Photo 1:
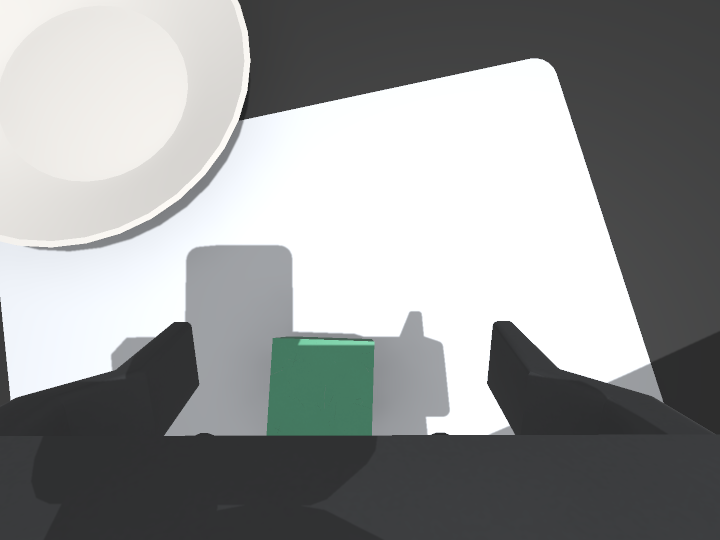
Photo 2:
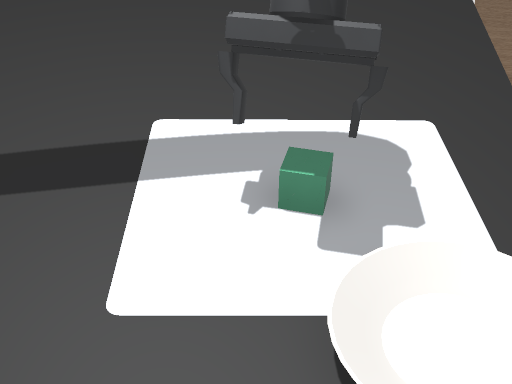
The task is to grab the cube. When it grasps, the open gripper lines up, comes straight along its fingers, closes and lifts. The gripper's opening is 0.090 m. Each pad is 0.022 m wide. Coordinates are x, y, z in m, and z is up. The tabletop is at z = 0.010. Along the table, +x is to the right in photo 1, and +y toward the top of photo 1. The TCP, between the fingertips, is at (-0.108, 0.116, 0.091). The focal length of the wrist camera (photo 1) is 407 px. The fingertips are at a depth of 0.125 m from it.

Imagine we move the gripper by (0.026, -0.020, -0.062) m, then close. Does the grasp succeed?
No.

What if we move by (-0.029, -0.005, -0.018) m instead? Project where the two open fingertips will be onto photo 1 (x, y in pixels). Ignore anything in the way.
(131, 367) and (390, 366)

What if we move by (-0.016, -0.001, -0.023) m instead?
(178, 355) and (426, 354)

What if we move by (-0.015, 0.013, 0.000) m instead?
(148, 313) and (438, 312)

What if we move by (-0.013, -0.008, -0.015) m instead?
(174, 377) and (439, 377)
